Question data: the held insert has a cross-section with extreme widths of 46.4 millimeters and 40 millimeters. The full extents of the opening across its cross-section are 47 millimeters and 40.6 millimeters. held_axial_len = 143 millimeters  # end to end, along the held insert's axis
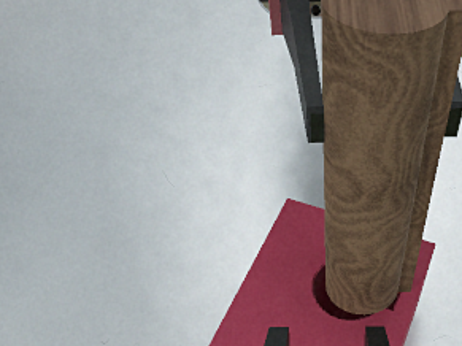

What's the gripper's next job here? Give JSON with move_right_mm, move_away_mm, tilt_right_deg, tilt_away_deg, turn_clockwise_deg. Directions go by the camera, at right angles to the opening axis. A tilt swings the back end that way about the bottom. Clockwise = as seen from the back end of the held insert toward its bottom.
{"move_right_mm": -6.6, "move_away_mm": -0.1, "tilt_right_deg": 0, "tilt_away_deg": -7, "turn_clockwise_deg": 22}
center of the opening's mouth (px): [350, 286]
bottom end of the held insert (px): [362, 284]
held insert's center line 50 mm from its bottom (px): [367, 218]
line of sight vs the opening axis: 31°
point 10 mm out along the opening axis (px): [350, 276]
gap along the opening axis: 2.6 mm
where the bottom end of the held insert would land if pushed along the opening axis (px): [361, 287]
